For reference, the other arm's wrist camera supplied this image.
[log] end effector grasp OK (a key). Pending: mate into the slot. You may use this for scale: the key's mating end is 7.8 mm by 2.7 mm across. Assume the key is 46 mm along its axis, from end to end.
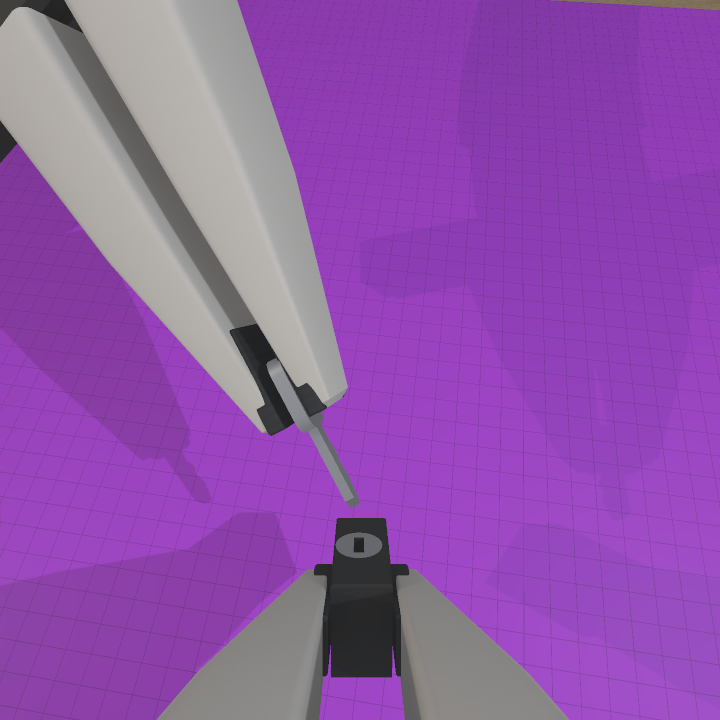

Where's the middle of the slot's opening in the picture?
(358, 544)
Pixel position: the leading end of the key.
(355, 504)
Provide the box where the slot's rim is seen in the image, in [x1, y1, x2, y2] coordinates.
[353, 537, 364, 552]
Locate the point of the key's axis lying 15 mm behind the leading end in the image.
(330, 457)
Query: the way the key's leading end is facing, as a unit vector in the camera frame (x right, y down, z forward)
[0.46, 0.89, 0.00]
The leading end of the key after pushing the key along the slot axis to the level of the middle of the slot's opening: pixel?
(355, 556)
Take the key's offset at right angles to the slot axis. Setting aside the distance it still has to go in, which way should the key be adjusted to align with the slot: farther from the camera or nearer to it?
Farther
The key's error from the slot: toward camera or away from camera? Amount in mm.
Toward camera, 6.0 mm.
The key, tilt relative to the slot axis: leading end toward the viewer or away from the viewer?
toward
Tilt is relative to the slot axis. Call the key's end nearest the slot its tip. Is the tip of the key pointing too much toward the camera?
Yes
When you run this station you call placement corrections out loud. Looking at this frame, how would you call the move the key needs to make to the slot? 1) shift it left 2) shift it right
2
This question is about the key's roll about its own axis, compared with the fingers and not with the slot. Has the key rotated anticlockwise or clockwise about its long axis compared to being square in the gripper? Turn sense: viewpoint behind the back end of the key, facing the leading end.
anticlockwise
